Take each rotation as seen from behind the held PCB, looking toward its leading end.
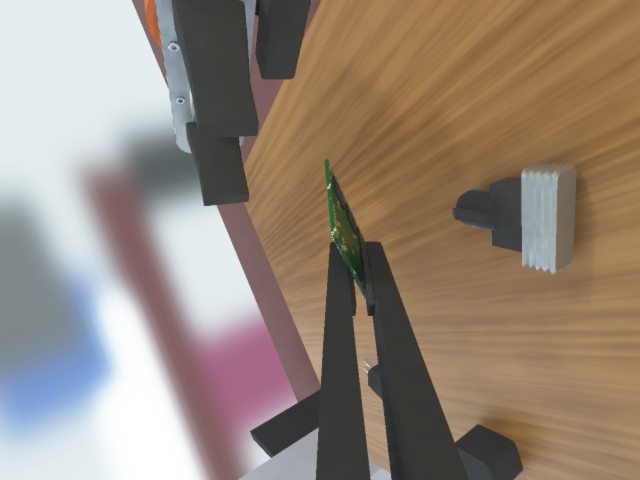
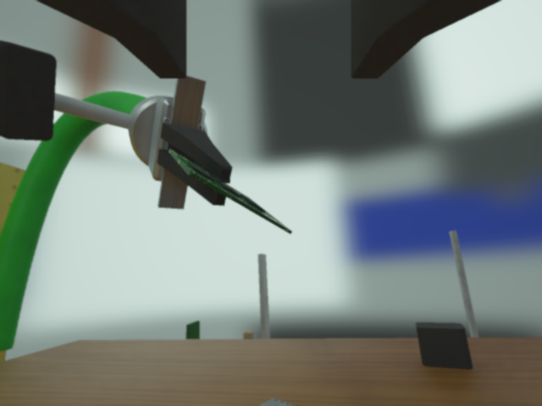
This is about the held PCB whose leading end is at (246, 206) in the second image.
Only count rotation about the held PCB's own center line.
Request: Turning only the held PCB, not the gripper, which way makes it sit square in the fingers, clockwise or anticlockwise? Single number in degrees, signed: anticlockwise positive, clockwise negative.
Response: -23
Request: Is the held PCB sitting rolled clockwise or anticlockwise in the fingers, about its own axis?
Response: anticlockwise
